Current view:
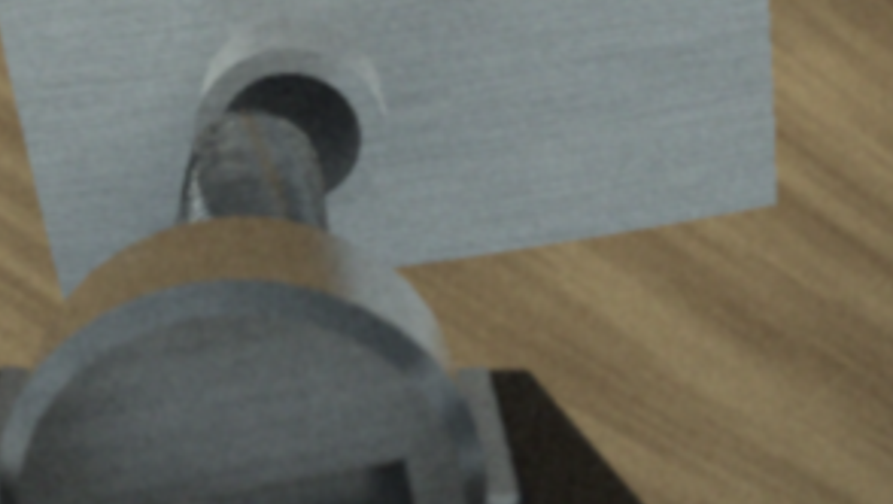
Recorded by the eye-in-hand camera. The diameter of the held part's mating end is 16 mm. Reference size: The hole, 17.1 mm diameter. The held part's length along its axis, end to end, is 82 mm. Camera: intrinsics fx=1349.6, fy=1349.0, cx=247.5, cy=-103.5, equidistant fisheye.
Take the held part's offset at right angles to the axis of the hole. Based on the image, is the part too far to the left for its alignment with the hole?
Yes
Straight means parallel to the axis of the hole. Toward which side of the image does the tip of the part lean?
Left
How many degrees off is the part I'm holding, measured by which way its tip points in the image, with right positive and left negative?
-2°
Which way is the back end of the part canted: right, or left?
It's canted right.
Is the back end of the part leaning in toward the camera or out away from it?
toward
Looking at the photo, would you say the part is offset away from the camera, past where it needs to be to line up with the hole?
Yes
